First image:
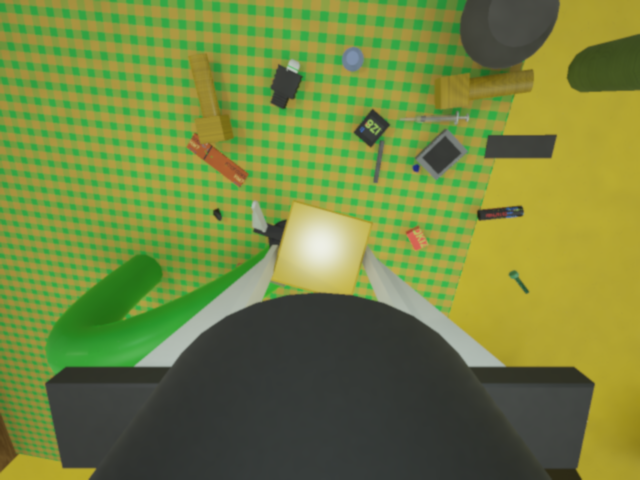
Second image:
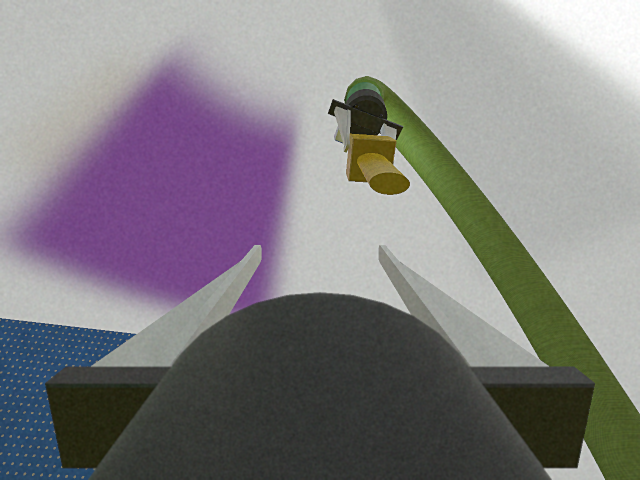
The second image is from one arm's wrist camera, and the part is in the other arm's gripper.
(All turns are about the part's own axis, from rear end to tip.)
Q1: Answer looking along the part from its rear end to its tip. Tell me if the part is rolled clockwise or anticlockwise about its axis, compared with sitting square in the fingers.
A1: clockwise
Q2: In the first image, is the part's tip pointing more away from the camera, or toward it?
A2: away
